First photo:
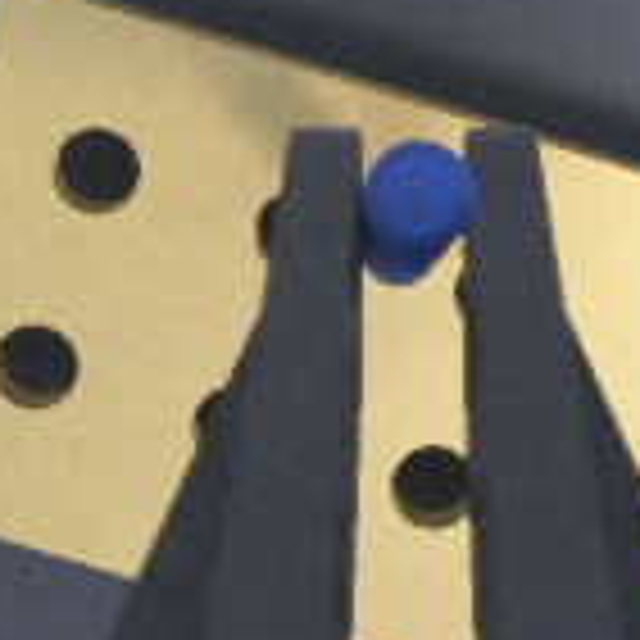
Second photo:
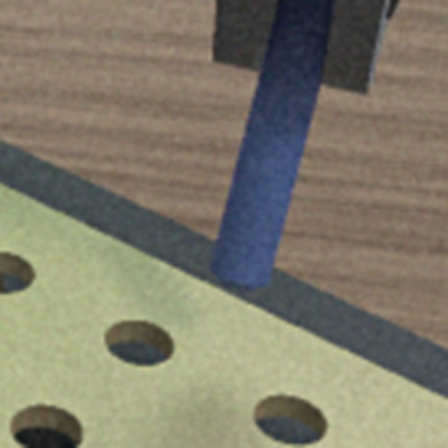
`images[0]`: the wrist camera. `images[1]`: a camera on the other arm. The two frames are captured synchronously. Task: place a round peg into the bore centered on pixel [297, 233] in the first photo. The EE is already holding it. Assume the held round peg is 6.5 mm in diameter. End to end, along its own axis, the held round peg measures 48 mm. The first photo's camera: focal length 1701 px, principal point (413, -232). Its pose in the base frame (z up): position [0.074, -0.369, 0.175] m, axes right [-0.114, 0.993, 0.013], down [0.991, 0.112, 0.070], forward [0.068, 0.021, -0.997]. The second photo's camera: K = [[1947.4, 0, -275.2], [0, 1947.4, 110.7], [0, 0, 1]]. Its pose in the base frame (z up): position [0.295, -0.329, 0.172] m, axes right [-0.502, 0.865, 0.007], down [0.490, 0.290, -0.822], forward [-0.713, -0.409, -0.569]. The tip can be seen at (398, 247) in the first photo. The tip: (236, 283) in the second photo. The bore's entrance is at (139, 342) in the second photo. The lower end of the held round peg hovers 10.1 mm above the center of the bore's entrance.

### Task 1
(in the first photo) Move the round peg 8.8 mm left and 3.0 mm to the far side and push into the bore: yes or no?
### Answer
No. Swing the round peg's tail end 23.1 degrees to the far side, pivoting on its tip. Then make that move, and push it straight in.
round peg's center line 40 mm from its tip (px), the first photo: (415, 207)
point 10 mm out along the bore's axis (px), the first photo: (291, 273)
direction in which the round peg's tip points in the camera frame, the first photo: [-0.03, 0.33, 0.94]
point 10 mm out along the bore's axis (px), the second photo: (150, 274)
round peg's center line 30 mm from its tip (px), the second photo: (305, 19)
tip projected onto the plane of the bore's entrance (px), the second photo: (222, 352)
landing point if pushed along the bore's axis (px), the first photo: (398, 207)
